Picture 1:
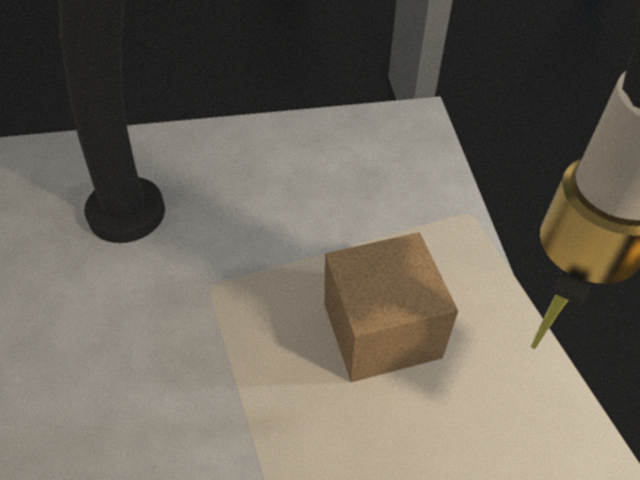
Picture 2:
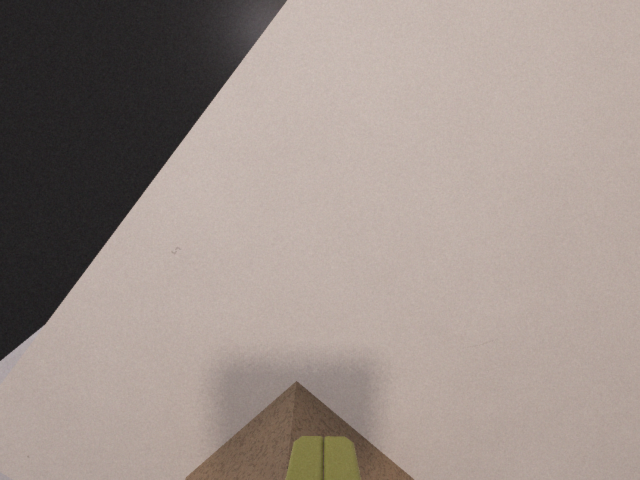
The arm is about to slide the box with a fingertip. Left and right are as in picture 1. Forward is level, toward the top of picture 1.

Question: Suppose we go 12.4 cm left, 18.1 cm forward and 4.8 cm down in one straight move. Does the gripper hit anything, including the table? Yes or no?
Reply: Yes
